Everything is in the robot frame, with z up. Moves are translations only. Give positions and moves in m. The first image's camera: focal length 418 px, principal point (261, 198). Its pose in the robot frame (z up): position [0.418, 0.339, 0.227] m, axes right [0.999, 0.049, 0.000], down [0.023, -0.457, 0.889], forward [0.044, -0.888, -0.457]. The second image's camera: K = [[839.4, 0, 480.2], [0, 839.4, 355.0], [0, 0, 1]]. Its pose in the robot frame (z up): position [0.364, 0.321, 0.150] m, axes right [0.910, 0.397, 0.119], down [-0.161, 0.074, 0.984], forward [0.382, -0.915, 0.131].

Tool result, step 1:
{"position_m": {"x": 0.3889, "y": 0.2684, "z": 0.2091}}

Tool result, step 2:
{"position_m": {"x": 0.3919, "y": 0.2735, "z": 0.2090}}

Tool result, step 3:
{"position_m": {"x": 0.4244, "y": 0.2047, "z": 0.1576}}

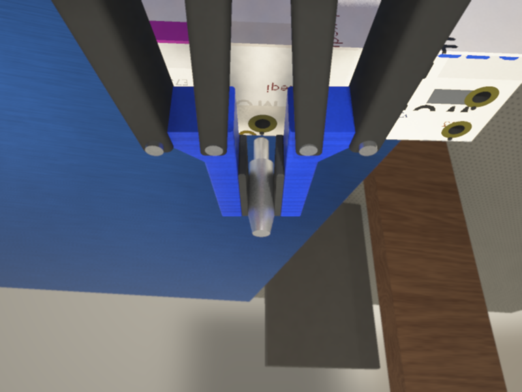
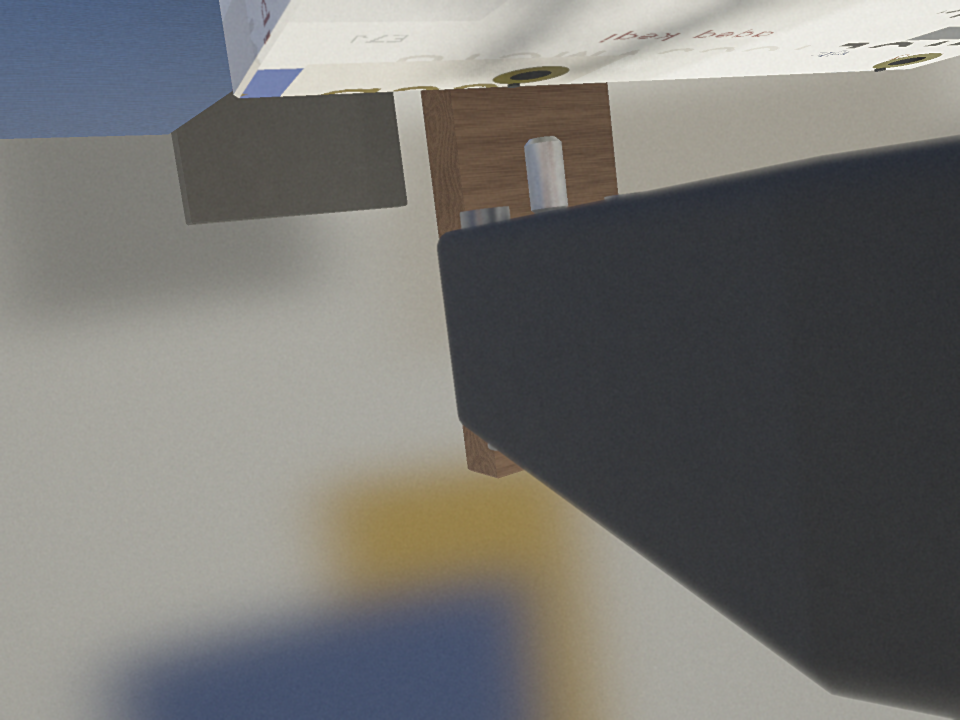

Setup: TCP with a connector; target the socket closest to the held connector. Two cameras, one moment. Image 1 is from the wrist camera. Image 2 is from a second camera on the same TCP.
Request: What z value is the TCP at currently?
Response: 0.1576 m

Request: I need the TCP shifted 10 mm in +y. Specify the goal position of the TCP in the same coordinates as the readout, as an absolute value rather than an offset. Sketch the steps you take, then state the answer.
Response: Now at {"x": 0.4244, "y": 0.2047, "z": 0.1576}
Move by {"x": 0.0000, "y": 0.0100, "z": 0.0000}
x: 0.4244 + 0.0000 = 0.4244
y: 0.2047 + 0.0100 = 0.2147
z: 0.1576 + 0.0000 = 0.1576
Answer: {"x": 0.4244, "y": 0.2147, "z": 0.1576}

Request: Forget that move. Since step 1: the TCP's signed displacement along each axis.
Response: {"x": 0.0355, "y": -0.0637, "z": -0.0515}
